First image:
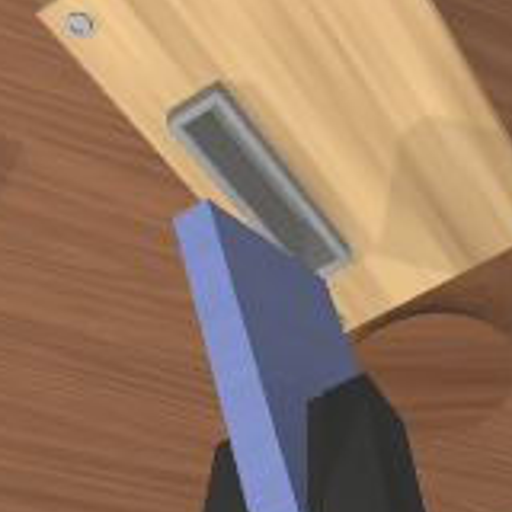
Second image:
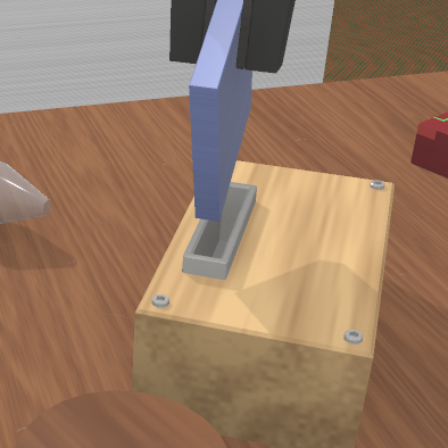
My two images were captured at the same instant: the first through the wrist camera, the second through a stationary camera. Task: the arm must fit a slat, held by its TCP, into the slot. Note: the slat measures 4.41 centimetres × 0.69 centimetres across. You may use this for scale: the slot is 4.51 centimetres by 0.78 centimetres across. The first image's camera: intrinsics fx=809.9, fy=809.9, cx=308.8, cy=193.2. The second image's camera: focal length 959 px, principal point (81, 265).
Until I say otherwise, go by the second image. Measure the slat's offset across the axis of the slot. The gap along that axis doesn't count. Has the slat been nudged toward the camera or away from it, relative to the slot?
Away from it

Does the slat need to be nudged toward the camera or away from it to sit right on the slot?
Toward it

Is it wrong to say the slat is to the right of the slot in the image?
Yes

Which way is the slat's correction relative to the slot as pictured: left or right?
Right

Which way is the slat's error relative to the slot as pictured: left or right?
Left

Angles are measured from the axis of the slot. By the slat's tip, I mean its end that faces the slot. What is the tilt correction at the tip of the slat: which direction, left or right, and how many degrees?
Left, 3.6°

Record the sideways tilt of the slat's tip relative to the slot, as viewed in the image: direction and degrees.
Right, 3.6°

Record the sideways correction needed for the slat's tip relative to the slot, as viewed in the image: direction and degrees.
Left, 3.6°

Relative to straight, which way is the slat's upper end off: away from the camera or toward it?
Its upper end is off toward the camera.
